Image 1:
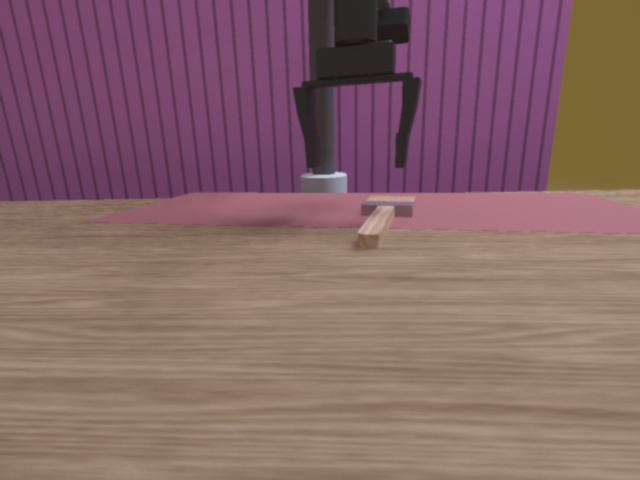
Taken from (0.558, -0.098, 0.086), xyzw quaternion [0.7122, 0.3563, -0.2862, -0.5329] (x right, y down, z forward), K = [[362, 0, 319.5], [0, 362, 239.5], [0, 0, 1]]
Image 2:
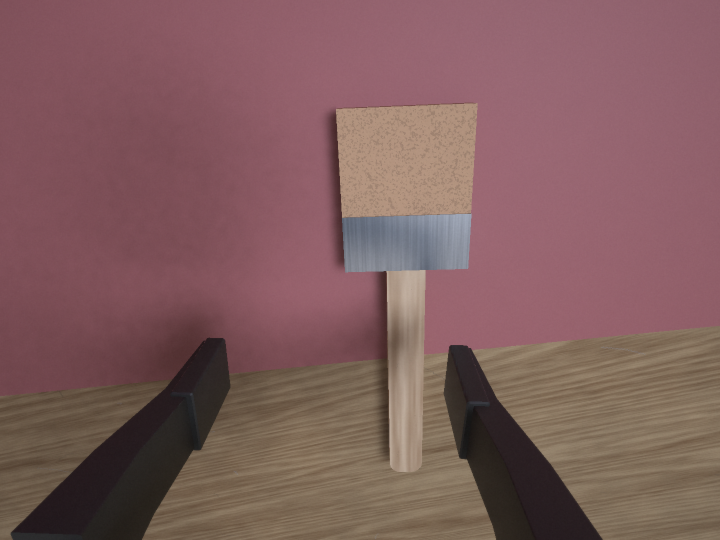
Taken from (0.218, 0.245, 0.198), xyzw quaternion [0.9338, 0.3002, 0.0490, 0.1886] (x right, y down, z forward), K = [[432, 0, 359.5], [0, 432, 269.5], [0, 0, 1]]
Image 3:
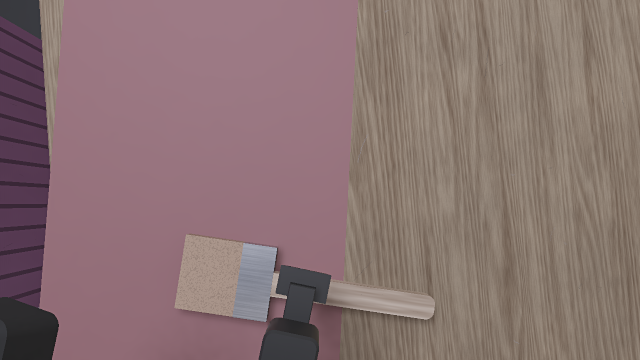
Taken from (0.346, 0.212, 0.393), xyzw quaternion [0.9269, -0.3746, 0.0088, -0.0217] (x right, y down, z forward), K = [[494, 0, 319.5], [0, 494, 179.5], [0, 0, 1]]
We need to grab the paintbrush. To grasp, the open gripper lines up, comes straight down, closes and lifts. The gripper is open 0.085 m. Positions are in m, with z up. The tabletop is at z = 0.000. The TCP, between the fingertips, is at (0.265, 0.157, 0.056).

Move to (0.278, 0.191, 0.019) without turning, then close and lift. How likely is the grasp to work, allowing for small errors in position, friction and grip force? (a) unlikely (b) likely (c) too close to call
a
